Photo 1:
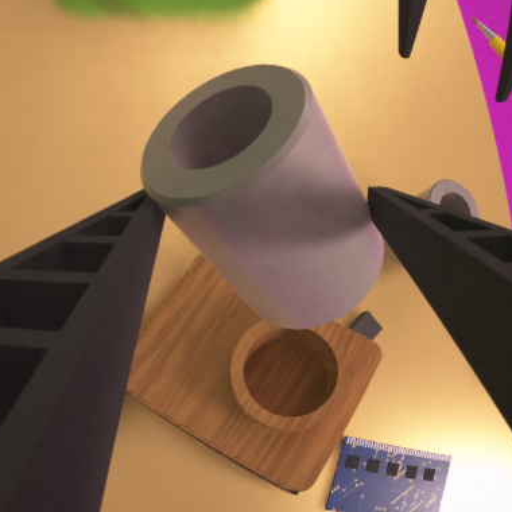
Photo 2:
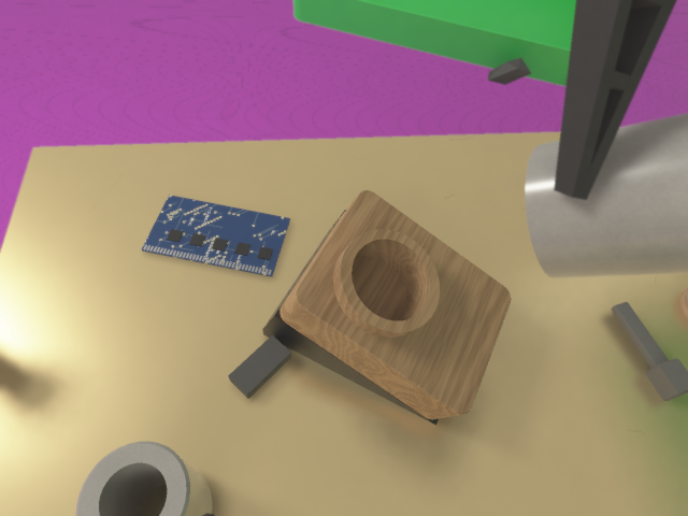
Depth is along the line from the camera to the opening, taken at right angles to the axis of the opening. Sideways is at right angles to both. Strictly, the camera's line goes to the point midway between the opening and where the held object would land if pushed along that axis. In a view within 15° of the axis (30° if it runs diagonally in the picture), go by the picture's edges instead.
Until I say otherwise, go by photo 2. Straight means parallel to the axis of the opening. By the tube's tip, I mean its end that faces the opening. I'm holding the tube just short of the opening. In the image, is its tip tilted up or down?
Up
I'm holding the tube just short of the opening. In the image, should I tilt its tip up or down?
Down
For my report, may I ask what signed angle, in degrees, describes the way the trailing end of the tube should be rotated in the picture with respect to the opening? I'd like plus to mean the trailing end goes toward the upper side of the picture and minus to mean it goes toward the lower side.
+27°
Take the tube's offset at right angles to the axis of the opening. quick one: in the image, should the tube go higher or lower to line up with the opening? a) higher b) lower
a
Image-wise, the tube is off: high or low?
Low
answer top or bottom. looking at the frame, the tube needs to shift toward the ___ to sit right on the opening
top
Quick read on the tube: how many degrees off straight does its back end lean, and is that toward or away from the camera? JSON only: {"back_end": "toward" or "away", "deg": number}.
{"back_end": "away", "deg": 18}
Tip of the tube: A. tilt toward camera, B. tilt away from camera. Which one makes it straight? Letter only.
B
